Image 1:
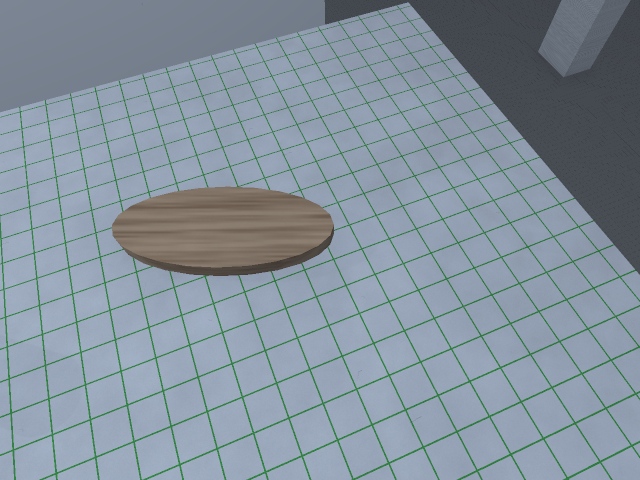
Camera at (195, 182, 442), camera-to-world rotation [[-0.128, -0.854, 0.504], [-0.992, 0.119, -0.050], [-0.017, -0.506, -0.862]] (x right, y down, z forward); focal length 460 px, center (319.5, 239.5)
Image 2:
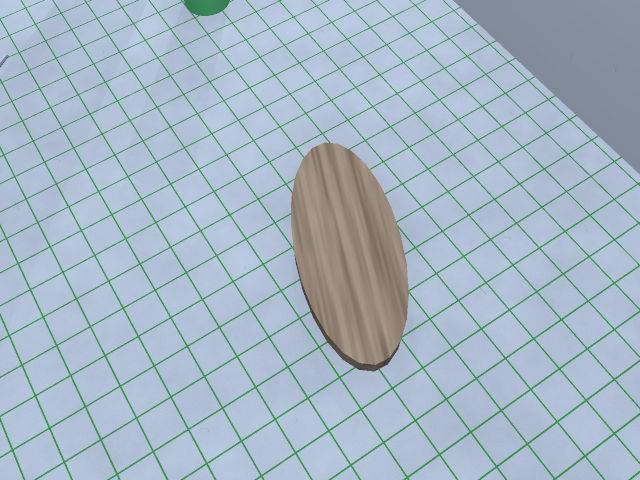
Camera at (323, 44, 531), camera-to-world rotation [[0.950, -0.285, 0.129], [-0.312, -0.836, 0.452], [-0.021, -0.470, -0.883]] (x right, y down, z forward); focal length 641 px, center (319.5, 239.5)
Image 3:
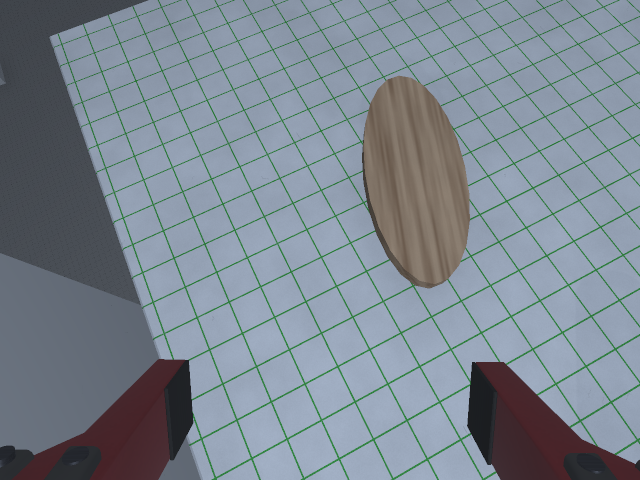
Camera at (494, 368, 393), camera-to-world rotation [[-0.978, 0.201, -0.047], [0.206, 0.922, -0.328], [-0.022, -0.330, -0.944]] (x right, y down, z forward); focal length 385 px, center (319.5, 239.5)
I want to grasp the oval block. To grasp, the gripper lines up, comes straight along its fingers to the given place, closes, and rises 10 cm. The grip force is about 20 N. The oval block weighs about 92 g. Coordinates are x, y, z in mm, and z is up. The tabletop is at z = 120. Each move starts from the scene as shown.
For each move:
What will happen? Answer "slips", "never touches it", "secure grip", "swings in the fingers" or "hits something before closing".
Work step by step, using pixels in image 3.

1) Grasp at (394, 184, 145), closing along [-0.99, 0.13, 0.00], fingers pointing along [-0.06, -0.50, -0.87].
Open fingertips: (348, 105) and (459, 96)
Their height above the table: 25 mm
Way in: clear.
Between the pads: nothing. They close 5 mm short of it.
Answer: never touches it

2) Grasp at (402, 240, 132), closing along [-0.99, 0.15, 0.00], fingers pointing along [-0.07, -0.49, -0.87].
Open fingertips: (354, 177) and (468, 169)
Their height above the table: 12 mm
Way in: clear.
The fingers overlap it by 10 mm from their tips.
Width at the pads: 75 mm
Once gripped, the pads press on it head-on.
Weight: about 92 g
Center of mass: (412, 174)
The pads can hold that.
Answer: secure grip

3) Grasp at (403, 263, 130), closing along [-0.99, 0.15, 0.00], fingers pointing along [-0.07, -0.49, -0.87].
Open fingertips: (359, 206) and (476, 198)
Their height above the table: 10 mm
Way in: clear.
The fingers overlap it by 12 mm from their tips.
Width at the pads: 73 mm
Once gripped, the pads press on it about 5° from head-on.
Weight: about 92 g
Center of mass: (412, 174)
The pads can hold that.
Answer: secure grip
